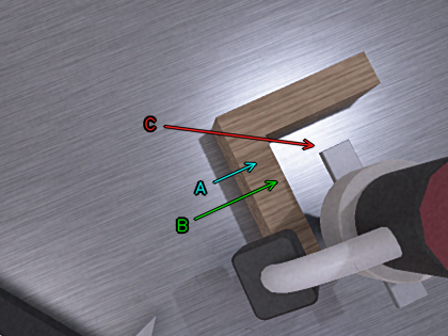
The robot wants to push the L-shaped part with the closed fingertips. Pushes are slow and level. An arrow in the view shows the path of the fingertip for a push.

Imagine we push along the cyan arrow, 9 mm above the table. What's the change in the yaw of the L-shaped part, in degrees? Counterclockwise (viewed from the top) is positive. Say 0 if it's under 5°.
0
